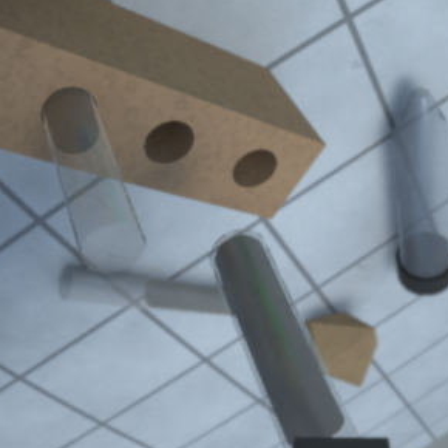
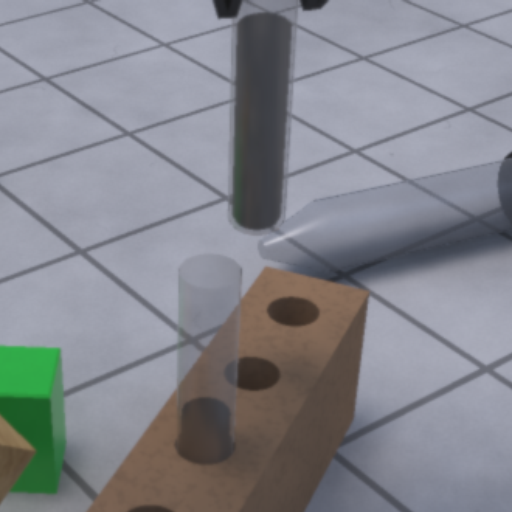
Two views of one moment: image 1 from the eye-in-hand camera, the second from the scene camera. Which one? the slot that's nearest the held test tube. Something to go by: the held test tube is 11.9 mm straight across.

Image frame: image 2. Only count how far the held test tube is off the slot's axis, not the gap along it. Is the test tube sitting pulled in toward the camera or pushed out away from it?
Pushed out away from the camera, 2.4 mm.

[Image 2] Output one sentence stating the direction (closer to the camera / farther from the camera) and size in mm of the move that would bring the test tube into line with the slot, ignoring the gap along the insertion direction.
Move it 2.4 mm closer to the camera.

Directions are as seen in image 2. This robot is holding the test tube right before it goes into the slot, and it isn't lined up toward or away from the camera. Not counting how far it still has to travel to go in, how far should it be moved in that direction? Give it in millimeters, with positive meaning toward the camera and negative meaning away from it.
+2.4 mm

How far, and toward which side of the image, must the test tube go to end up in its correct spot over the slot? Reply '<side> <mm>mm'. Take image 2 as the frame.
right 1.0mm

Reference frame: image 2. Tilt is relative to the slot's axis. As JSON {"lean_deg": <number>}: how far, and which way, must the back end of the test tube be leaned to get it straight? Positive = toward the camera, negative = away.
{"lean_deg": -5}

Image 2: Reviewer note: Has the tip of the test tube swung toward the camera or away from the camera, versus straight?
The tip has swung 5° away from the camera.
